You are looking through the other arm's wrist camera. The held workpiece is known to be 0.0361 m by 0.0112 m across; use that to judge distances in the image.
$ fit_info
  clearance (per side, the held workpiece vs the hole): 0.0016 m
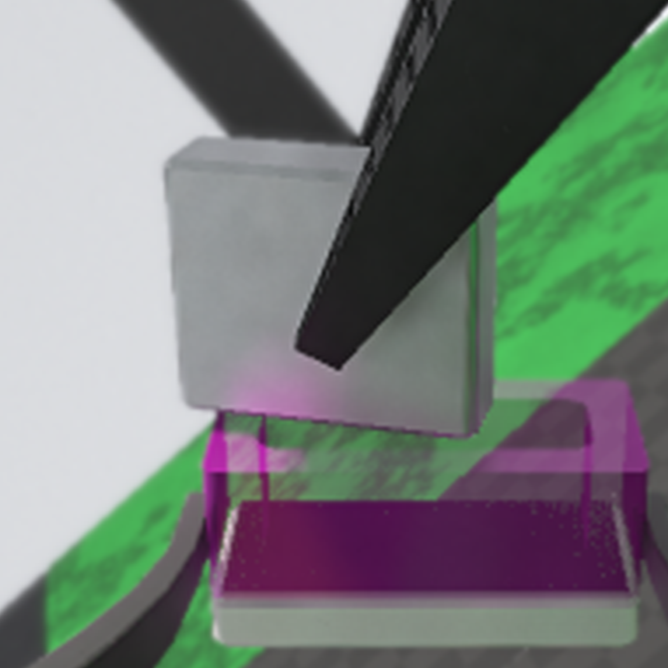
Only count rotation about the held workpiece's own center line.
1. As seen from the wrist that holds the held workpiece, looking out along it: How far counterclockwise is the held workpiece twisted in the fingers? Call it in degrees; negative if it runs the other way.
-15
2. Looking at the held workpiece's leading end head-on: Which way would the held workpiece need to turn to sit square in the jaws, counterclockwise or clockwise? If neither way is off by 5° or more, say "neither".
clockwise
